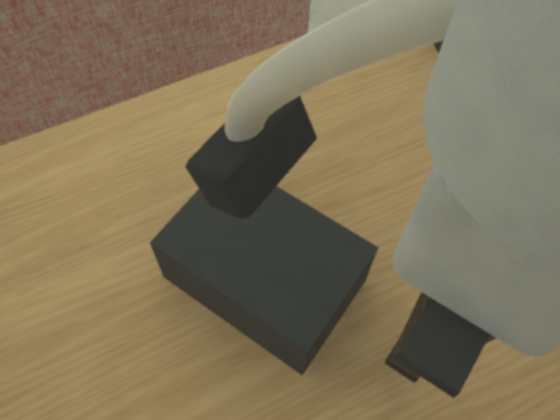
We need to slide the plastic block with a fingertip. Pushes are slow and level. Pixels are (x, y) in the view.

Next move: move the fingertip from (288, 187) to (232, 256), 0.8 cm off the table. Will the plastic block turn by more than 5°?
Yes

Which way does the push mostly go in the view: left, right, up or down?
down
